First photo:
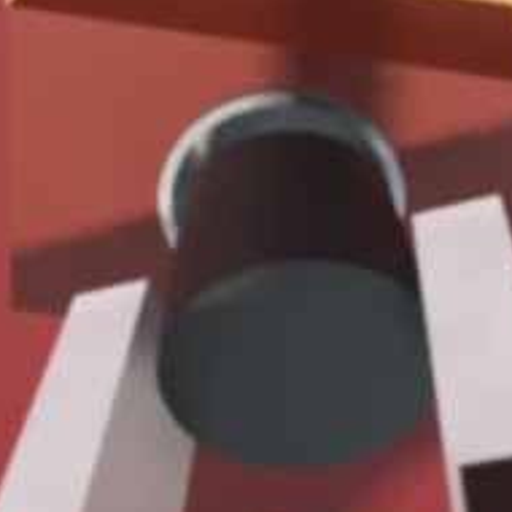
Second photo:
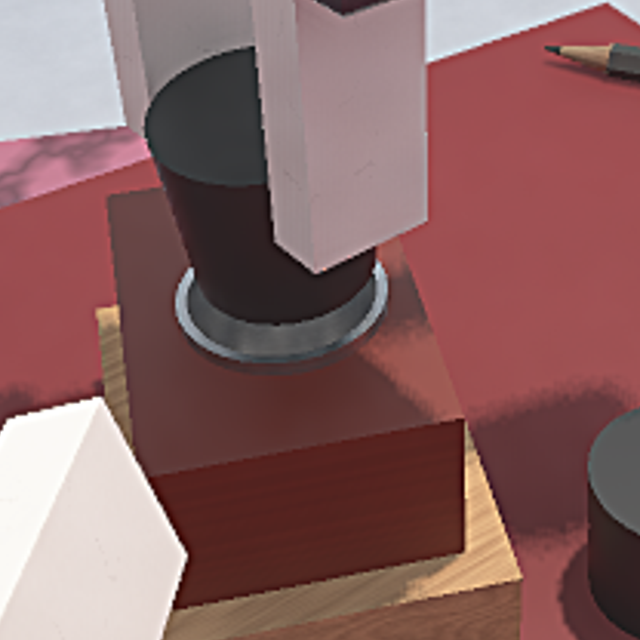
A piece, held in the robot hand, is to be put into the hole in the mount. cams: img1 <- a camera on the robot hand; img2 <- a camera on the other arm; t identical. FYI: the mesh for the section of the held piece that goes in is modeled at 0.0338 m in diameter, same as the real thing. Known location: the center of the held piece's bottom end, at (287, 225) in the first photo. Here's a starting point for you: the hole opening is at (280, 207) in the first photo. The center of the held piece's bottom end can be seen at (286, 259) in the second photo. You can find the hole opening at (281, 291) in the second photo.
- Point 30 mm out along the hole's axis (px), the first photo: (278, 325)
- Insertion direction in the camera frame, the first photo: [0.04, -0.61, 0.79]
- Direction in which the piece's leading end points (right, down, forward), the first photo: [-0.02, -0.66, 0.75]
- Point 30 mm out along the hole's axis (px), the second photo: (262, 149)
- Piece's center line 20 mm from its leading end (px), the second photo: (268, 169)
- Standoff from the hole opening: 7.5 mm
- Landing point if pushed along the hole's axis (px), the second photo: (290, 292)
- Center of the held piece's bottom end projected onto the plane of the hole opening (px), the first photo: (287, 199)

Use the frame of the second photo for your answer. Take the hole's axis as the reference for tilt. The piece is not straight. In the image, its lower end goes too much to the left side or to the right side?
right

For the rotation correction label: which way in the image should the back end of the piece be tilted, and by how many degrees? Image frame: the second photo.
Right, 3.0°

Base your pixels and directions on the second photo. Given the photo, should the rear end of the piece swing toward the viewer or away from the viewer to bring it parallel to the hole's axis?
Away

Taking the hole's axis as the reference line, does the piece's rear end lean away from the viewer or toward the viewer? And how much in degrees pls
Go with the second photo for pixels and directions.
4.2° toward

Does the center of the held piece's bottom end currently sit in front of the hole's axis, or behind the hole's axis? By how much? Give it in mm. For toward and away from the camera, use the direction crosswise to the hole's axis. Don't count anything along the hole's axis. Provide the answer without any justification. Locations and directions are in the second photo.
0.6 mm in front

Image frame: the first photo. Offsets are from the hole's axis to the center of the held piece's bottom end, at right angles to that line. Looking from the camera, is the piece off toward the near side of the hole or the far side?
Near side

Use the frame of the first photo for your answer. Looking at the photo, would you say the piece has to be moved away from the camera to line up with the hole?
Yes

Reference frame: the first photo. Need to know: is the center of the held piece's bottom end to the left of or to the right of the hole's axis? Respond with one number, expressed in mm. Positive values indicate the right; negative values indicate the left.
1.0
